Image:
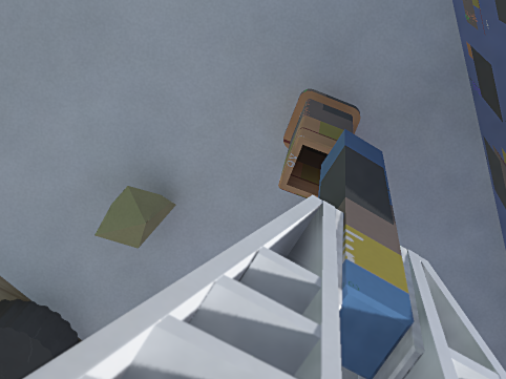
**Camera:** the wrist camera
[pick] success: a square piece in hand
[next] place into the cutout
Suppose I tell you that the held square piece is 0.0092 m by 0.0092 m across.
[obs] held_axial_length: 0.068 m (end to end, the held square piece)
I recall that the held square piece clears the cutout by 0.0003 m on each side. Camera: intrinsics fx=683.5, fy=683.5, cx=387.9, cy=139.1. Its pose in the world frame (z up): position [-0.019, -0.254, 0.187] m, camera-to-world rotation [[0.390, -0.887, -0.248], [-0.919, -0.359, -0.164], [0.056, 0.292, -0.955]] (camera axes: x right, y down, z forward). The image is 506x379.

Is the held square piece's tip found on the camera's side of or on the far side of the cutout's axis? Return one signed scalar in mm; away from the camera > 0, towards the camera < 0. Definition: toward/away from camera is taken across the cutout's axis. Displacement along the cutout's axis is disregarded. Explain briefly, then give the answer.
Tip at (351, 157), cutout at (315, 172)
Gap along the axis ≈ 4.1 mm
Pushed straight in, it lands at (351, 151)
Its miss has a component of 23.6 px towards the camera
Scale that way ≈ 4.39 px/mm
Offset = 23.6 / 4.39 = 5.4 mm
Final answer: -5.4
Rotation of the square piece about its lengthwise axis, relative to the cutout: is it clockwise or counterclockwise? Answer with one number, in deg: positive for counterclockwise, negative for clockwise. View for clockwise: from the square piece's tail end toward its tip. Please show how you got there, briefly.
Across its tip, its midline runs from (335, 147) to (367, 166)
Matched to the cutout, that would run from (334, 150) to (369, 164)
So it's rolled about 10° clockwise
Final answer: -10
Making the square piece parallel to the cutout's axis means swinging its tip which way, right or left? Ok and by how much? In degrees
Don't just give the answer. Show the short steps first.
Tip at (351, 157)
50 mm back along its center line: (356, 265)
If it were straight, that would be at (353, 270)
The difference has a component of 2.0 px right
At about 7.19 px/mm, that's 2.0 / 7.19 = 0.3 mm
Its tail end leans asin(0.3 / 50) = 0° that way
Final answer: 0 deg
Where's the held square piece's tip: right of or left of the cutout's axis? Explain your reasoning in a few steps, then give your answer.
Tip at (351, 157), cutout at (315, 172)
Gap along the axis ≈ 4.1 mm
Pushed straight in, it lands at (351, 151)
Its miss has a component of 34.5 px right
Scale that way ≈ 4.65 px/mm
Offset = 34.5 / 4.65 = 7.4 mm
Final answer: right
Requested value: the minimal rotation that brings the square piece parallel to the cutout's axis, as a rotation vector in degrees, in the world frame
[0, -1, 0]
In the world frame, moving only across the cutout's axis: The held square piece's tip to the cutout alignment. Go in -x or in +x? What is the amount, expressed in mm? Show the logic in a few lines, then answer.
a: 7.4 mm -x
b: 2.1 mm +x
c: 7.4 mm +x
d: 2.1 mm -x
Move right ≈ -7.4 mm, along [0.31, -0.95, 0.00]
Move away from the camera ≈ 5.4 mm, along [-0.95, -0.31, 0.00]
x: -7.4 × 0.31 + 5.4 × -0.95 = -7.4 mm
Final answer: a
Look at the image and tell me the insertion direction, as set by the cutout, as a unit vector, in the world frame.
[0.00, 0.00, -1.00]
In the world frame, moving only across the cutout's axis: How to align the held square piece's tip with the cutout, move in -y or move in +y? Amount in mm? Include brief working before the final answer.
Move right ≈ -7.4 mm, along [0.31, -0.95, 0.00]
Move away from the camera ≈ 5.4 mm, along [-0.95, -0.31, 0.00]
y: -7.4 × -0.95 + 5.4 × -0.31 = 5.4 mm
Final answer: 5.4 mm +y
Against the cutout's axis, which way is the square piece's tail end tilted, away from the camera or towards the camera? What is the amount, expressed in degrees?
1 deg towards
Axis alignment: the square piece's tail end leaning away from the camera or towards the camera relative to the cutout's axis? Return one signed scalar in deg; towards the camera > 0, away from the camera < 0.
1
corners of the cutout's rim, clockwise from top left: (302, 144), (345, 160), (328, 200), (286, 184)
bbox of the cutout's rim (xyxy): [286, 144, 345, 200]
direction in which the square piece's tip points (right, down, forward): [-0.06, -0.28, 0.96]
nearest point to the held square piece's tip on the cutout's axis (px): (315, 179)
